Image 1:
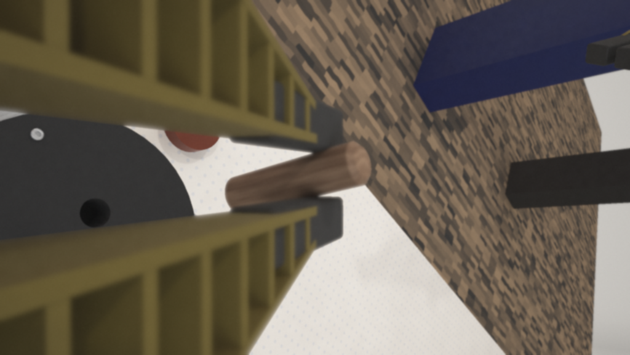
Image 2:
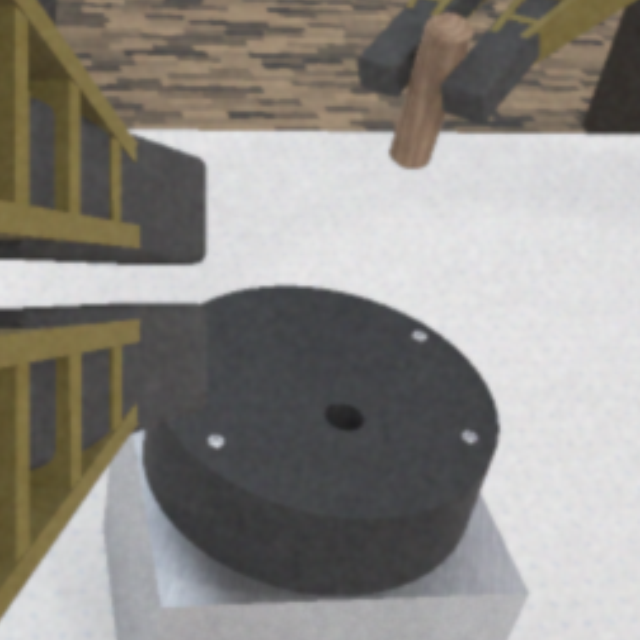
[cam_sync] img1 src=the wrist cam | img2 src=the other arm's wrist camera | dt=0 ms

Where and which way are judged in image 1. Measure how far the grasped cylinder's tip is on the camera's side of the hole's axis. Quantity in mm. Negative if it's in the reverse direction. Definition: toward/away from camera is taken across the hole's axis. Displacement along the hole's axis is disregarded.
-2.9

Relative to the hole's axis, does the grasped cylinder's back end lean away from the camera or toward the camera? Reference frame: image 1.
away

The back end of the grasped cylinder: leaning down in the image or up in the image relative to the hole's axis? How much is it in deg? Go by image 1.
6° up
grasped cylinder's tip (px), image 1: (235, 196)
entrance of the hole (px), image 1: (95, 212)
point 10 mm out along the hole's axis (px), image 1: (106, 211)
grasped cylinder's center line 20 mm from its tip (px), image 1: (298, 179)
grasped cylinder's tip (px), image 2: (408, 159)
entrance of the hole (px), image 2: (344, 417)
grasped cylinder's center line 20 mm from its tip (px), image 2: (430, 89)
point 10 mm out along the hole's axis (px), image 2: (351, 389)
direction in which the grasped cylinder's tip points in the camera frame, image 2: [-0.06, 0.67, 0.74]
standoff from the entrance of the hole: 81.8 mm
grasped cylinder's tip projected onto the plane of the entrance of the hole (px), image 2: (338, 422)
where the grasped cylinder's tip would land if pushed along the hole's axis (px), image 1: (103, 212)

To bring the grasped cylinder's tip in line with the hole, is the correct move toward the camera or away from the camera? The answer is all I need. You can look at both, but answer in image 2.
away

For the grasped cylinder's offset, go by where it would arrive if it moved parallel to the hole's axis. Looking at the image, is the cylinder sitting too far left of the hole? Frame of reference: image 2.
Yes

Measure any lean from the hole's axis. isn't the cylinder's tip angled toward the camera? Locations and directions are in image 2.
no
